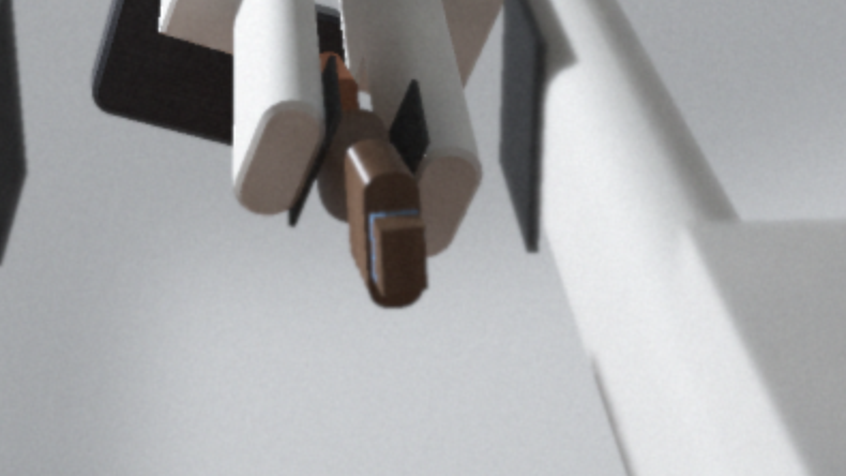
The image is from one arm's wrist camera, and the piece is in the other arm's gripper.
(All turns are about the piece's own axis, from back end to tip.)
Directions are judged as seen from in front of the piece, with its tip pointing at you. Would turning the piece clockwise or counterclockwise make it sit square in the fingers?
Clockwise

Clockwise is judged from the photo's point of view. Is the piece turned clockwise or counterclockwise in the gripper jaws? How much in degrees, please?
Counterclockwise, 22.0°

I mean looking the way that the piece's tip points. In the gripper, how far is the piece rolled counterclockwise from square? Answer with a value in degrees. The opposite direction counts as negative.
-22.0

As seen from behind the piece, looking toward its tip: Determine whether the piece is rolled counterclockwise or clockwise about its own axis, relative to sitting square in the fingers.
Clockwise
